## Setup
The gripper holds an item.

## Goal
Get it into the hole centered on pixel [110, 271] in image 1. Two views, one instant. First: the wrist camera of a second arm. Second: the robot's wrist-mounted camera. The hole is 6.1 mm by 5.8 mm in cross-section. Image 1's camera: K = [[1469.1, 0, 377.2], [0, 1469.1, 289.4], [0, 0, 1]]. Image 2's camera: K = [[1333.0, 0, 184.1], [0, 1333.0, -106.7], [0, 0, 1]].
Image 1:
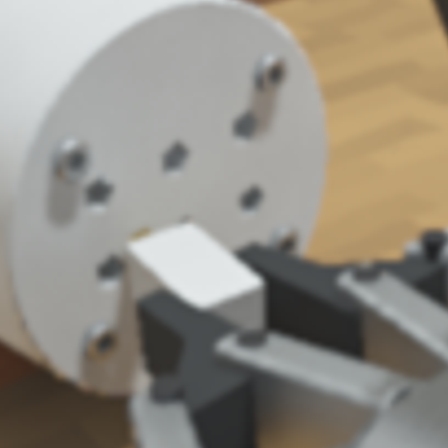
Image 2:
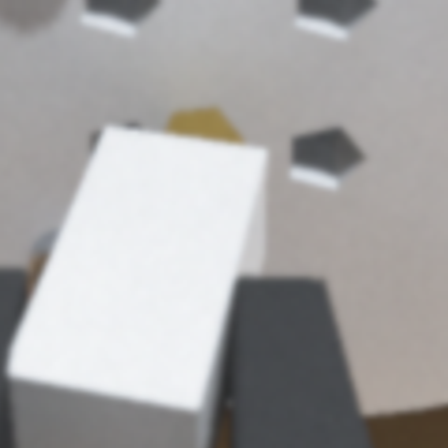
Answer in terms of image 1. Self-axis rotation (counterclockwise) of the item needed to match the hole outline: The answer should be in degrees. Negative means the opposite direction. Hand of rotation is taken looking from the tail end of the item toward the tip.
0
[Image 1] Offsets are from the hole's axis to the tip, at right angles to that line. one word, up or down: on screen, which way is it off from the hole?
up
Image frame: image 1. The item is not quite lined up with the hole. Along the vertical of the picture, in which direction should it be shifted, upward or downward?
Downward
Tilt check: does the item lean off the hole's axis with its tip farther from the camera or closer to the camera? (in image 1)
Farther
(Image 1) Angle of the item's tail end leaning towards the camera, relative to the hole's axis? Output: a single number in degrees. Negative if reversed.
+6
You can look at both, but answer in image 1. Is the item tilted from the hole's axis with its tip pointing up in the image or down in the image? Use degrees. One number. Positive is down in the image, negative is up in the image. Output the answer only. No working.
-10
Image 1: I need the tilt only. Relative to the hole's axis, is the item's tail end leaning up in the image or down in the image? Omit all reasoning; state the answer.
Down
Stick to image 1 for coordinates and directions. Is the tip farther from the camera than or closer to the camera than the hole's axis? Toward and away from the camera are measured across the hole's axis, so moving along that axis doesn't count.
Farther
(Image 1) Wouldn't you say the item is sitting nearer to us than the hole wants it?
No
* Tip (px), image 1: (142, 243)
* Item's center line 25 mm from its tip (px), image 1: (223, 315)
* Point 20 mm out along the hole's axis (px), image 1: (193, 314)
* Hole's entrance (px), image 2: (123, 153)
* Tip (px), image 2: (205, 133)
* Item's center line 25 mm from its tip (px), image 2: (114, 412)
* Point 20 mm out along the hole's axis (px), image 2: (99, 357)
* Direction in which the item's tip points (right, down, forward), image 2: [0.23, -0.51, 0.83]
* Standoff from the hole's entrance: 1 mm
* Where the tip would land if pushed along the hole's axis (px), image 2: (205, 127)
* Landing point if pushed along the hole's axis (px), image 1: (139, 242)
